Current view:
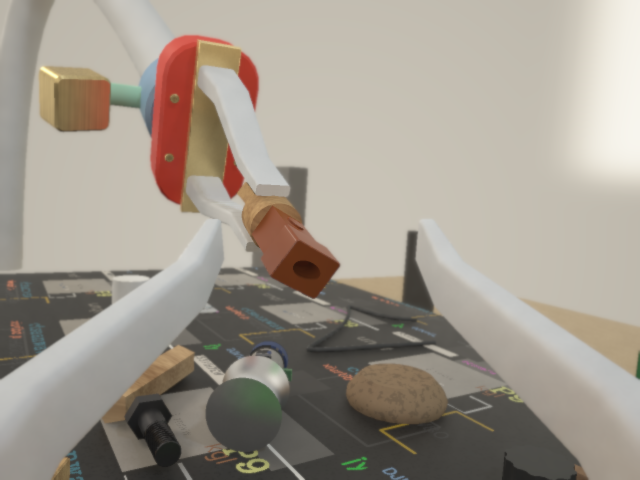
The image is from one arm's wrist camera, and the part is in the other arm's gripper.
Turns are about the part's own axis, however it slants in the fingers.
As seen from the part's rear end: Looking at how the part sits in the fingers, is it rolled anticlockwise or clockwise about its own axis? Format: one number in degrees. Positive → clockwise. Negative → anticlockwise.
-27.5
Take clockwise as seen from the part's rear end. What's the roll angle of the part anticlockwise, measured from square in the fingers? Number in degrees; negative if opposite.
27.5
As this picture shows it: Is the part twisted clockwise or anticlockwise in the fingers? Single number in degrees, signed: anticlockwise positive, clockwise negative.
-27.5
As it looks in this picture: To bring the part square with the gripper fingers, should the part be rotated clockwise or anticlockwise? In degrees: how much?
Anticlockwise, 27.5 deg
